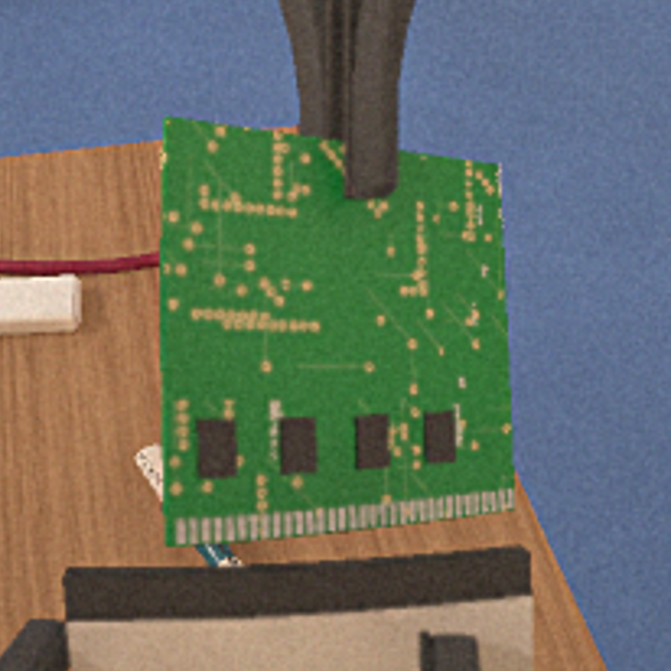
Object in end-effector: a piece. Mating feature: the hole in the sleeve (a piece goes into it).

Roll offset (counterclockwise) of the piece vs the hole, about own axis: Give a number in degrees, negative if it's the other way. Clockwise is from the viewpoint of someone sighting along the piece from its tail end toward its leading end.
28

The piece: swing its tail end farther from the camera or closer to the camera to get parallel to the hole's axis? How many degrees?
closer, 8°

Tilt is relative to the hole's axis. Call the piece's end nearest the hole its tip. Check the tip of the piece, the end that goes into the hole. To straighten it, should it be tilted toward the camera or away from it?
Away from it

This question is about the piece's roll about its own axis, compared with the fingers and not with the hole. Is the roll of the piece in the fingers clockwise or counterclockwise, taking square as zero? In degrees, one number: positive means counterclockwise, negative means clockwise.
-11

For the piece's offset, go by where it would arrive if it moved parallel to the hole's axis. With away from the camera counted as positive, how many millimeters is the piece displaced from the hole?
10.7 mm

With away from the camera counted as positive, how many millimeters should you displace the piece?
-10.7 mm
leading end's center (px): (358, 529)
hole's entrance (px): (298, 567)
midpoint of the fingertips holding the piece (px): (347, 200)
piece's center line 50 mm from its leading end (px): (349, 226)
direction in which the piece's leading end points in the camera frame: [0.04, 0.97, -0.24]
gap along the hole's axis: 2.8 mm
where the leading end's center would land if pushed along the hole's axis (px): (359, 546)
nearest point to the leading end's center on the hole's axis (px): (297, 549)
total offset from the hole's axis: 14.4 mm
